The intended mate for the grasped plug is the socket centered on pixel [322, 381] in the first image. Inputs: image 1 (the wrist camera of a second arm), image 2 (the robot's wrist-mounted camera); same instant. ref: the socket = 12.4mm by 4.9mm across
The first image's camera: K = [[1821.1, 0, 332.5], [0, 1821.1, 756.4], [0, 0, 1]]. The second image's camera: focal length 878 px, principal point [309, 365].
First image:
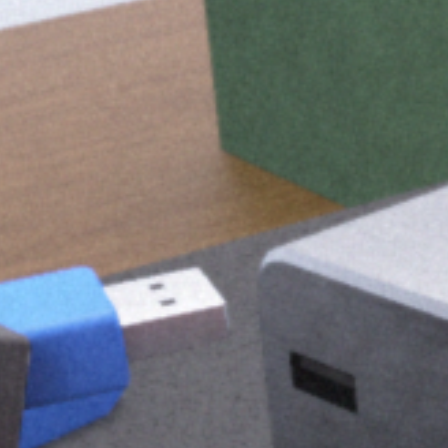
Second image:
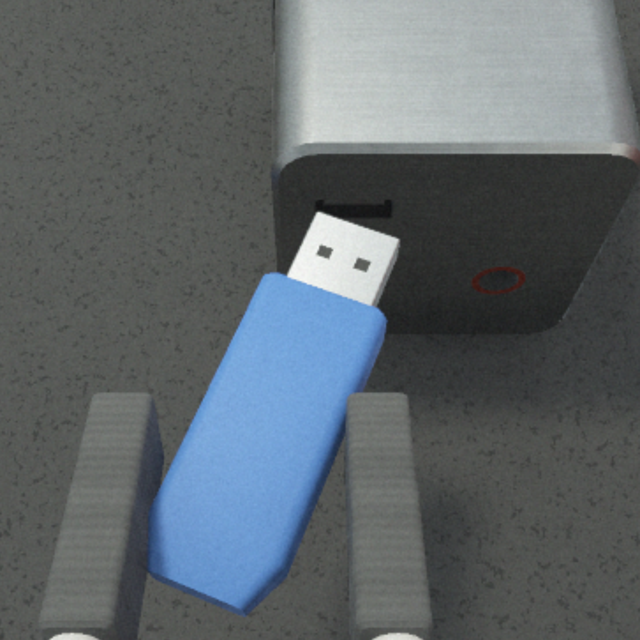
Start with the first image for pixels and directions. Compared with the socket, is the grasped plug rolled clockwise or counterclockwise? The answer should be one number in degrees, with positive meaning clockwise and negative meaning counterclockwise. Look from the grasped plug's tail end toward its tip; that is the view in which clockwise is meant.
0.0
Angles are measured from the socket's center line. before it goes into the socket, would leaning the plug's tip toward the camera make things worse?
yes
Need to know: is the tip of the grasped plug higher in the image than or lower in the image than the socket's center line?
Higher
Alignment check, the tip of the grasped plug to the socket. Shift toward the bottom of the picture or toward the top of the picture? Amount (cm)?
Down, 1.27 cm
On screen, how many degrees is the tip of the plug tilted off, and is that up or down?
8.7°, down
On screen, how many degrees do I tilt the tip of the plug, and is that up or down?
8.7°, up
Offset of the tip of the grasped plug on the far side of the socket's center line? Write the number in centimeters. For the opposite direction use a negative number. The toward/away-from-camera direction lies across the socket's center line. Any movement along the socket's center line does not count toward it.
-0.59
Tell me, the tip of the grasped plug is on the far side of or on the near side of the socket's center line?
Near side
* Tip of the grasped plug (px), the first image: [214, 303]
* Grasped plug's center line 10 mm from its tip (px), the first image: [127, 321]
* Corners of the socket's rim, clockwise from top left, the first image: [288, 349], [355, 376], [358, 415], [292, 387]
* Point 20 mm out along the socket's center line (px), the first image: [188, 437]
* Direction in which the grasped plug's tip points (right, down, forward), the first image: [0.95, -0.25, 0.20]
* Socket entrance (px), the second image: [353, 209]
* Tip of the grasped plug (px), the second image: [357, 233]
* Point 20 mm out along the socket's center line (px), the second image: [356, 321]
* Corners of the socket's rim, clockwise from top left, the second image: [314, 200], [394, 200], [391, 218], [314, 218]
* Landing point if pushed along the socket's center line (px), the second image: [355, 152]
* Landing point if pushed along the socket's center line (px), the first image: [310, 267]
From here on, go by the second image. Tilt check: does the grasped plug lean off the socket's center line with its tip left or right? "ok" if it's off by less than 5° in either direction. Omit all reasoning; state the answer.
Right
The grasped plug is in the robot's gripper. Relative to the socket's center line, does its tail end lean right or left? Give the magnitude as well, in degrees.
Left, 22.0°
